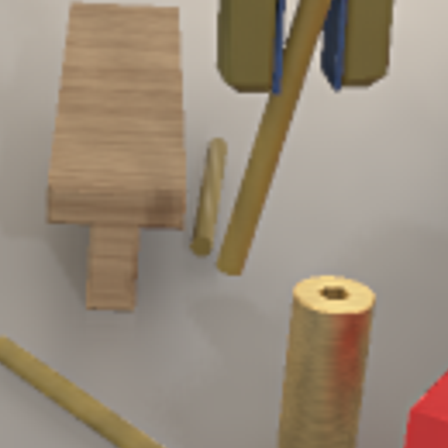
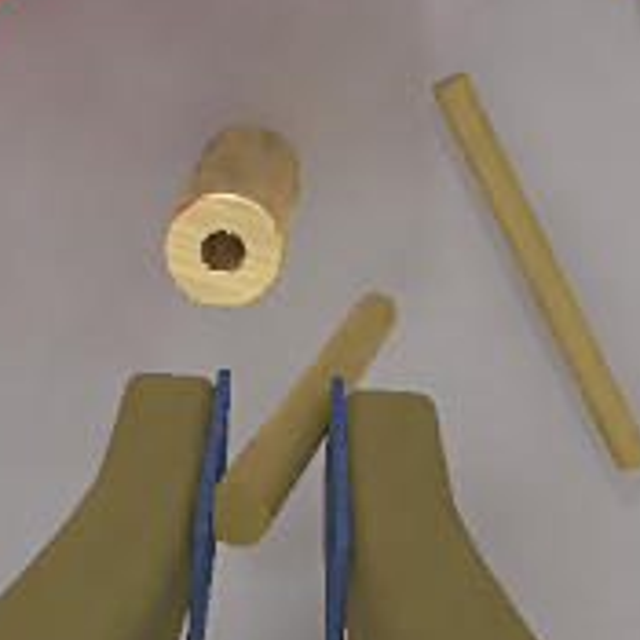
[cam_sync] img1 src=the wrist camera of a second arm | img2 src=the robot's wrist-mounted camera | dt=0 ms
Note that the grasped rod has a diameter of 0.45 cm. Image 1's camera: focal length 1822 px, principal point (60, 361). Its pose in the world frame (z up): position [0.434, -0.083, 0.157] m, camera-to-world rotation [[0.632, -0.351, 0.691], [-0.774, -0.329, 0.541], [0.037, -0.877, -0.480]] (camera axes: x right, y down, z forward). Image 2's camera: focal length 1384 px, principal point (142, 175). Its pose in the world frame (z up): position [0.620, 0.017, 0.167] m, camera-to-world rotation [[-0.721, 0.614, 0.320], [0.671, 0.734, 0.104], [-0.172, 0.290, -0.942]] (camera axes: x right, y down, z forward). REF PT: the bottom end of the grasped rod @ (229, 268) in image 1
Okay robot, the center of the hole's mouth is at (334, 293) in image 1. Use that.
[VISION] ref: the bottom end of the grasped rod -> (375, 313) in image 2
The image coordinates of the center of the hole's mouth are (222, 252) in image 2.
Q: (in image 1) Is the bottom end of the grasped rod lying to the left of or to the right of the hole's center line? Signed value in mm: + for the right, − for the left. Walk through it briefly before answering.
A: Leading end at (229, 268), hole at (334, 293)
Gap along the axis ≈ 2.6 mm
Pushed straight in, it lands at (227, 282)
Its miss has a component of 107.4 px to the left
Scale that way ≈ 6.27 px/mm
Offset = 107.4 / 6.27 = 17.1 mm
=> -17.1
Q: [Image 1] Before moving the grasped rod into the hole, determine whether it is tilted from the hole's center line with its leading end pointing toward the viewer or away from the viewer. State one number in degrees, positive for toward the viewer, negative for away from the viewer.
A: -4
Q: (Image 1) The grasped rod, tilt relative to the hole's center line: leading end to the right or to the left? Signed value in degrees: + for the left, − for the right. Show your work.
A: Leading end at (229, 268)
30 mm back along its center line: (281, 103)
If it were straight, that would be at (244, 90)
The difference has a component of 38.3 px to the right
At about 6.62 px/mm, that's 38.3 / 6.62 = 5.8 mm
Its back end leans asin(5.8 / 30) = 11° that way, so its leading end points to the left
=> 11
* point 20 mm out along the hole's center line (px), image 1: (348, 177)
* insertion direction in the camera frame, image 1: [-0.04, 0.88, 0.48]
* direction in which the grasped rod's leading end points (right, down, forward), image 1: [-0.22, 0.80, 0.56]
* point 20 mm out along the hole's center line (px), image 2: (197, 326)
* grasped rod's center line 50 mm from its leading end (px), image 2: (253, 490)
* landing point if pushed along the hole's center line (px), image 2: (376, 304)
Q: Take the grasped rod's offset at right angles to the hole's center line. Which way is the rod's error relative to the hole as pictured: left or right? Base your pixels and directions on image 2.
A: Right
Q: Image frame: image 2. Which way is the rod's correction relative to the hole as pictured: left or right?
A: Left
